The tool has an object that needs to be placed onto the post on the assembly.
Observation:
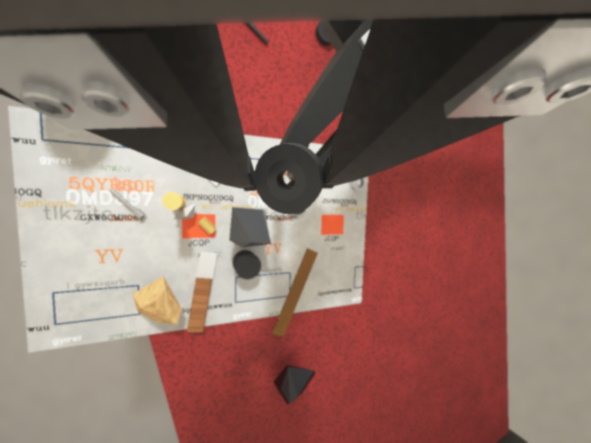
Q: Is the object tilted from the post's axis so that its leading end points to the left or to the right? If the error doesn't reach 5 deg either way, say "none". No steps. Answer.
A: Right
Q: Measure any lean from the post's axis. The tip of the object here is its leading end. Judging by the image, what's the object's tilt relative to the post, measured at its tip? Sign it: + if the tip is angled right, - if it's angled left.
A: 21°
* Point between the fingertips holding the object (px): (288, 182)
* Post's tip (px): (293, 174)
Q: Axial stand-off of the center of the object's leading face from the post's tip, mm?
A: Unclear from nearly end-on: roughly 1 to 15 mm. A side view would help.
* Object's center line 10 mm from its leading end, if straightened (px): (293, 180)
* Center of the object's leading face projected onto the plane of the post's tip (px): (291, 175)
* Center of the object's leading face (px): (292, 177)
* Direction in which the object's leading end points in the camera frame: [0.35, -0.35, 0.87]
